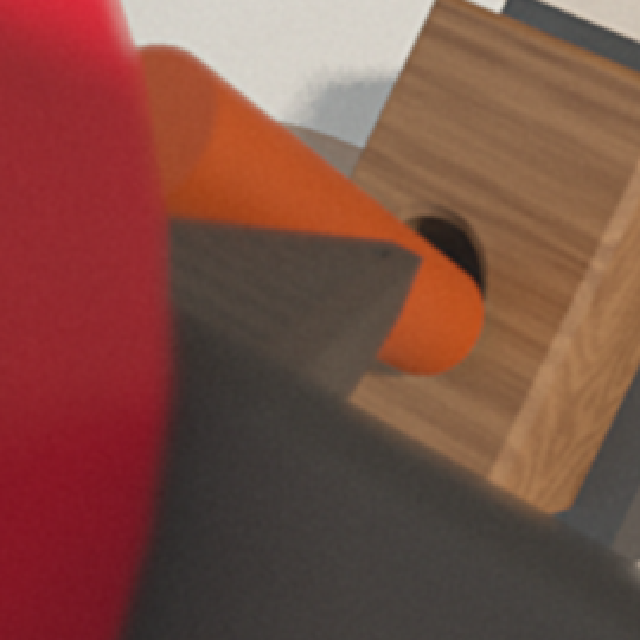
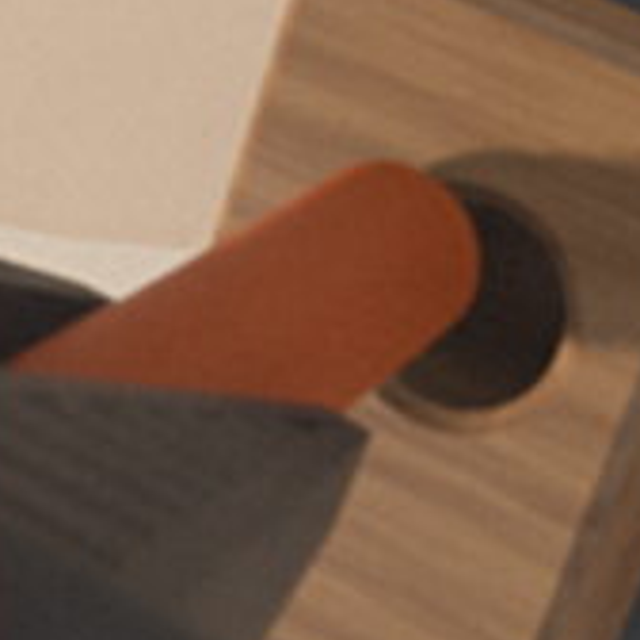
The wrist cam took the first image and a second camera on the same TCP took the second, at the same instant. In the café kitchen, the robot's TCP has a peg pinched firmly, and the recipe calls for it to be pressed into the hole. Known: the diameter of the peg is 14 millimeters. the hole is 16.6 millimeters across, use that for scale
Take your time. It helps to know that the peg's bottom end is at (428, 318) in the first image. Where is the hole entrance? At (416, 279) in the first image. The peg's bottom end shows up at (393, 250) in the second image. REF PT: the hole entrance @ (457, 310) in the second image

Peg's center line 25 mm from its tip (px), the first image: (331, 255)
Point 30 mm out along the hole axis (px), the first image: (266, 253)
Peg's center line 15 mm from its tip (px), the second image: (293, 320)
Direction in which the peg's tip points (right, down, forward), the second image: [0.31, -0.36, 0.88]
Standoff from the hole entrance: 3 mm
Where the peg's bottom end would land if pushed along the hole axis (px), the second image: (408, 246)
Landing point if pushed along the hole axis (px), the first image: (439, 320)
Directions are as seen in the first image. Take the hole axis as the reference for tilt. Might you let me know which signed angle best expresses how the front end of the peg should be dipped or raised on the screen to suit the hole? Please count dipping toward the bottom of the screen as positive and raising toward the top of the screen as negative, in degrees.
-12°
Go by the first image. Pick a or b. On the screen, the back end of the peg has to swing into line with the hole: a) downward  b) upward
a
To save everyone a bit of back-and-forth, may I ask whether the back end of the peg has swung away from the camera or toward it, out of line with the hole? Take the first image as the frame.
Toward
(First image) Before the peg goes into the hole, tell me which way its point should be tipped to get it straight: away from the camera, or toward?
Toward
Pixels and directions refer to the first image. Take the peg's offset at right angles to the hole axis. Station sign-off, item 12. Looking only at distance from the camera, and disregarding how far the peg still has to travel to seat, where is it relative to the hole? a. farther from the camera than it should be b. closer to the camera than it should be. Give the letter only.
b
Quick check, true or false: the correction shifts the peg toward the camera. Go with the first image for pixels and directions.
False
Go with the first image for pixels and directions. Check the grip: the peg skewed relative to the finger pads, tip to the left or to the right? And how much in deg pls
6° right
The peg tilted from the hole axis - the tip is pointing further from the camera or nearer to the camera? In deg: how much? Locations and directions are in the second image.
8° nearer
